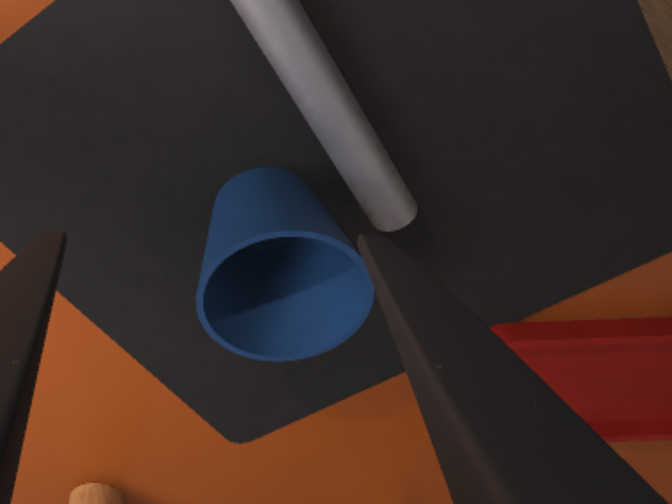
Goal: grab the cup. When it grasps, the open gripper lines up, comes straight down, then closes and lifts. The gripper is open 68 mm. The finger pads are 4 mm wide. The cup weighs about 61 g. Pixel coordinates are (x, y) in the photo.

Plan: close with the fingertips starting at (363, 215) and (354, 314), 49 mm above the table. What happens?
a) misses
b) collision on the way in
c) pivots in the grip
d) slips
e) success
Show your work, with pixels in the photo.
Way in: clear.
The fingers overlap it by 22 mm from their tips.
They meet a corner or a slope.
That's too steep for friction to hold.
Answer: d
